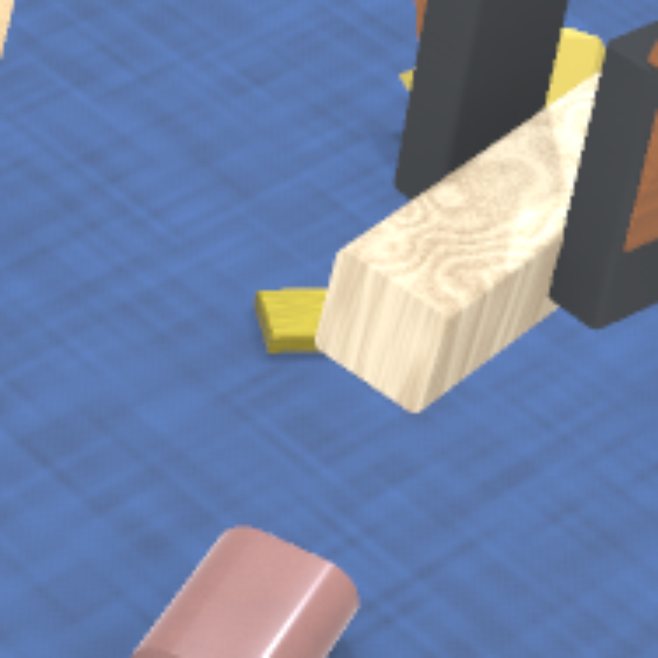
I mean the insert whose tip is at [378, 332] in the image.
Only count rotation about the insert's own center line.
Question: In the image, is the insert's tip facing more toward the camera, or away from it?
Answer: Toward

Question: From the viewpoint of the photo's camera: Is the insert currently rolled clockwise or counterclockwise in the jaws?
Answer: Clockwise
